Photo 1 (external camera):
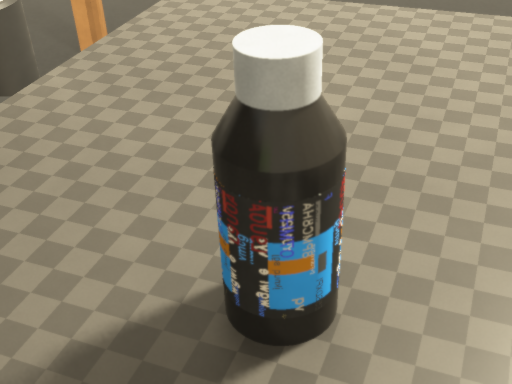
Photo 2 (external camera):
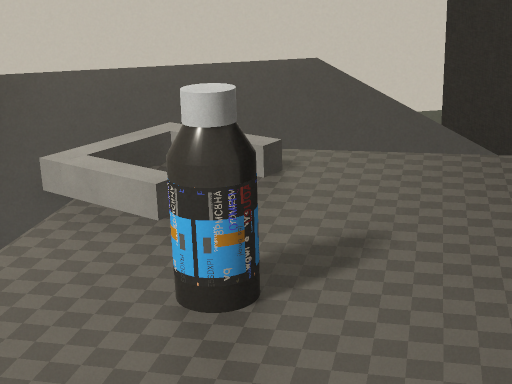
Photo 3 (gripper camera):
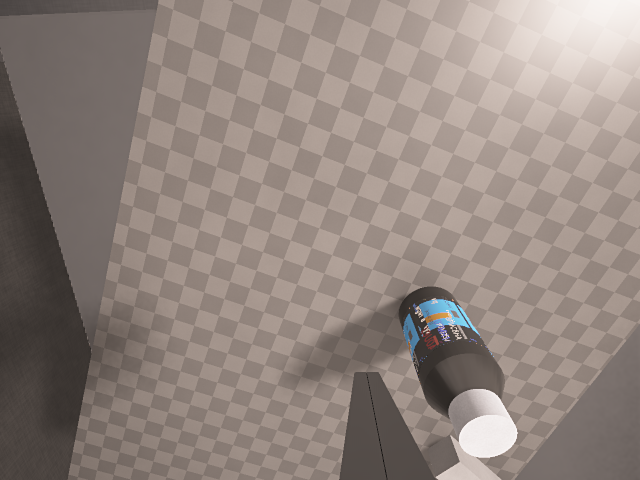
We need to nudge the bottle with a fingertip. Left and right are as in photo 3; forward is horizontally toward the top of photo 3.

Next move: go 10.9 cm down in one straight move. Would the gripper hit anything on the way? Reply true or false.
false
